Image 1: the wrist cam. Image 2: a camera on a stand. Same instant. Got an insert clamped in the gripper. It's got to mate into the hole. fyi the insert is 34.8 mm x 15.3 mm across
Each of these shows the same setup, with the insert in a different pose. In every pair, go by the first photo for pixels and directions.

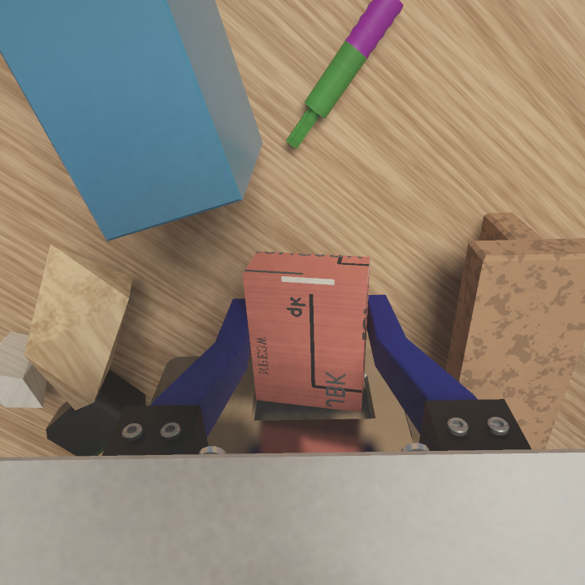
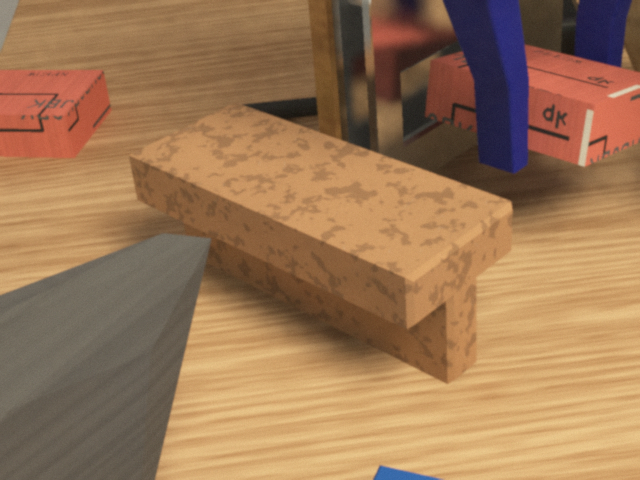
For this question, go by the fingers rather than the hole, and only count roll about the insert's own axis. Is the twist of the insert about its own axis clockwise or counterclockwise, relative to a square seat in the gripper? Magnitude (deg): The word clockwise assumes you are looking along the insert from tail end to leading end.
clockwise, 11°
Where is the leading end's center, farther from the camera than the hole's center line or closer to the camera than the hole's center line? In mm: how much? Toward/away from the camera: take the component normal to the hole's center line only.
closer, 3 mm
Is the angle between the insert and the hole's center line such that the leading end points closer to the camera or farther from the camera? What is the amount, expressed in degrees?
0°
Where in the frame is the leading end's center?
(311, 390)
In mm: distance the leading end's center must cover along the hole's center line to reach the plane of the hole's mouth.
6 mm

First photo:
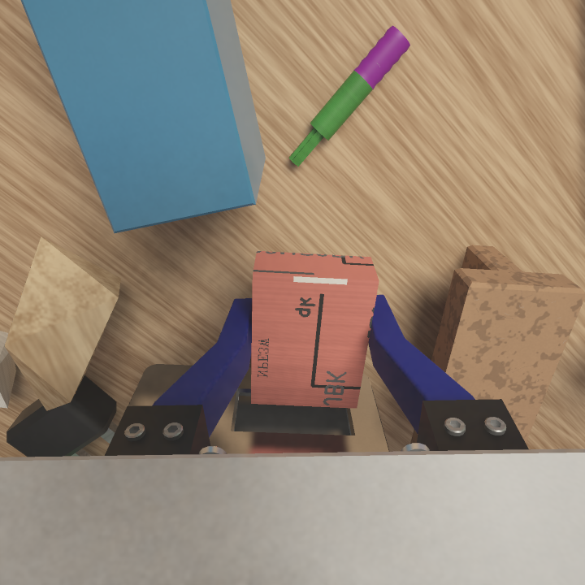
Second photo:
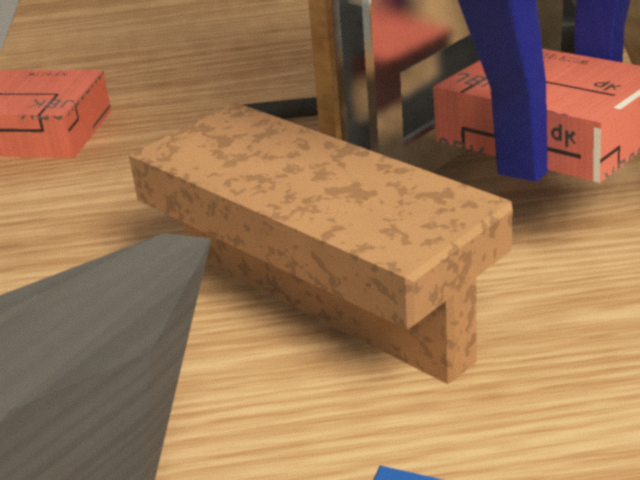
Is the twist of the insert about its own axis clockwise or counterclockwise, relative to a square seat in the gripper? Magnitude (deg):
counterclockwise, 1°
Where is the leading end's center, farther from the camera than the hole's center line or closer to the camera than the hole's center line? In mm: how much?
closer, 1 mm
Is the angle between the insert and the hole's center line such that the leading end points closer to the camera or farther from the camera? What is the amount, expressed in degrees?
farther, 4°
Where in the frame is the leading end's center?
(303, 390)
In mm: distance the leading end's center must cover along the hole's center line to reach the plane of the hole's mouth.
11 mm
